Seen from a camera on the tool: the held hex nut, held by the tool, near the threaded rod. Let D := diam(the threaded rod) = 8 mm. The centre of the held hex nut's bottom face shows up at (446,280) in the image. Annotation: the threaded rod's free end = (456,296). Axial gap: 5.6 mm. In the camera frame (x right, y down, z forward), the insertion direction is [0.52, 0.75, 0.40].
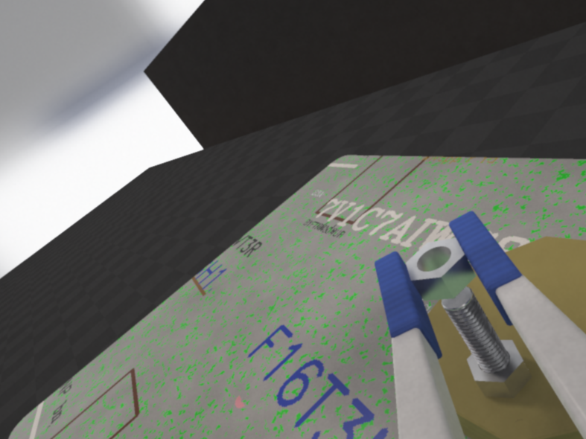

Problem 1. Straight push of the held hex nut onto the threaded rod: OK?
Yes. It's lined up and straight, so slide it straight on.
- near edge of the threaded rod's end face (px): (461,306)
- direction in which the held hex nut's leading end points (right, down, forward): [0.52, 0.75, 0.39]
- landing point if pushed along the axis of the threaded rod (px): (456,296)
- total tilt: 0°
